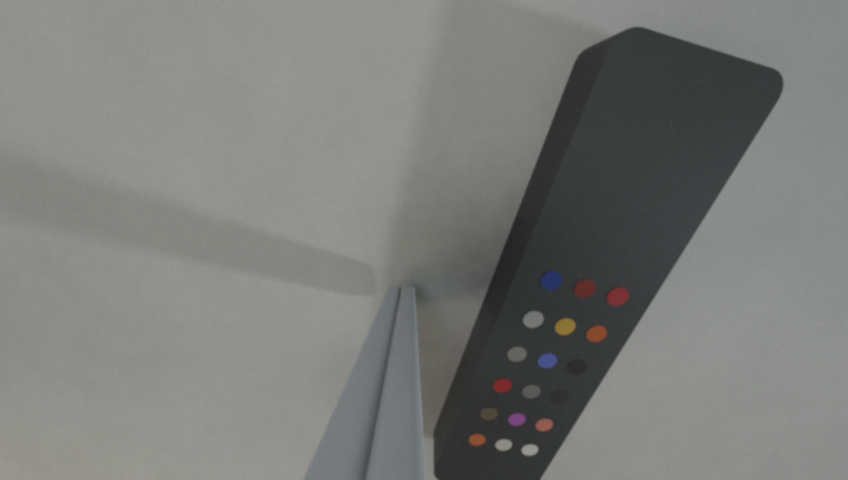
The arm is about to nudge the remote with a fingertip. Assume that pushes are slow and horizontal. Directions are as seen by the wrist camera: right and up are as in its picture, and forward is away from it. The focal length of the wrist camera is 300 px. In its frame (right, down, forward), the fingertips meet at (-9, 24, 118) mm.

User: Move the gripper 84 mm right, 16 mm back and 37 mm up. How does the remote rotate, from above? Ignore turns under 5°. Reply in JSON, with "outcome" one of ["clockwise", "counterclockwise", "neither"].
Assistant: {"outcome": "clockwise"}
